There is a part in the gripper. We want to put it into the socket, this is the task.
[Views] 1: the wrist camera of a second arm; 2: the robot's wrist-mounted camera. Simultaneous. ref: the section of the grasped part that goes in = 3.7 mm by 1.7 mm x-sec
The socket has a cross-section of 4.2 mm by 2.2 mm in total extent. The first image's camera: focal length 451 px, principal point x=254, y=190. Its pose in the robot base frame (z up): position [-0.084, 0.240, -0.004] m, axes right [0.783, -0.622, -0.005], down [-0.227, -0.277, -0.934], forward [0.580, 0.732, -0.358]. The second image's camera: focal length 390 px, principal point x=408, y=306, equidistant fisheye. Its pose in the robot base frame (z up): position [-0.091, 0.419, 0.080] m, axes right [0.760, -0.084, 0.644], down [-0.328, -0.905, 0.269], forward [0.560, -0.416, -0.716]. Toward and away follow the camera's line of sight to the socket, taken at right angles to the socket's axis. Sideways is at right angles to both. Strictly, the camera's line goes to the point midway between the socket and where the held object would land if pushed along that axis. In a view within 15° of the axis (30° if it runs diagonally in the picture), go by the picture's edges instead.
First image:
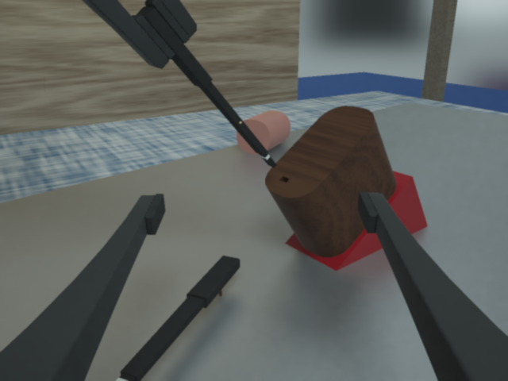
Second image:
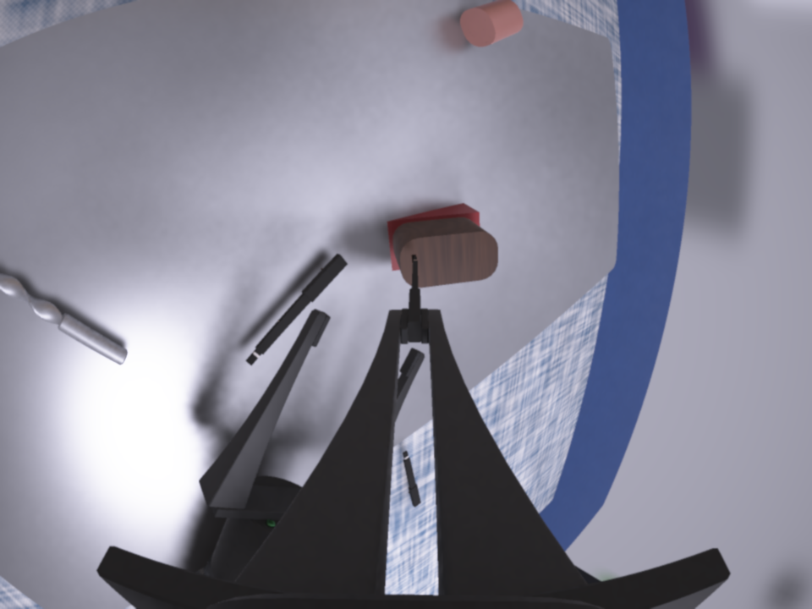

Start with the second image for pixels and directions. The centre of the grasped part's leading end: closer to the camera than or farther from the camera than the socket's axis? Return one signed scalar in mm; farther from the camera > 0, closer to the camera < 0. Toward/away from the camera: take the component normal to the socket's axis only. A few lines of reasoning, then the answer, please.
The second image: tip at x=415, y=260, socket at x=414, y=258
The first image: tip at x=272, y=165, socket at x=284, y=179
Let g be the gap along the axis, d the offset away from the second image's camera, and s the offset to the right in the second image
s ≈ 0.2 mm
In the second image it looks 0.9 mm out along the axis: 0.33 g + 0.95 d = 0.9
In the first image it looks 6.7 mm out along the axis: 0.78 g - 0.41 d + 0.47 s = 6.7
Solving: g = 7.6 mm, d = -1.7 mm
So: -1.7

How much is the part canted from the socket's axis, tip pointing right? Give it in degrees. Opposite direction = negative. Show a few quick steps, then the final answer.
Tip at x=415, y=260
50 mm back along its center line: x=414, y=304
If it were straight, that would be at x=436, y=301
The difference has a component of 20.2 px left
At about 2.8 px/mm, that's 20.2 / 2.8 = 7.2 mm
Its back end leans asin(7.2 / 50) = 8° that way, so its tip points right
So: 8
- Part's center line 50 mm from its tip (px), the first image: x=191, y=68
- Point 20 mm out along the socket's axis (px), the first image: x=262, y=141
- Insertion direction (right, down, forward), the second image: [-0.14, -0.40, 0.90]
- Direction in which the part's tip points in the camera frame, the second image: [0.02, -0.42, 0.91]
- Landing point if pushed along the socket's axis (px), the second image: x=413, y=255
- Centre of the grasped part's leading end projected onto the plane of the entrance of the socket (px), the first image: x=280, y=178
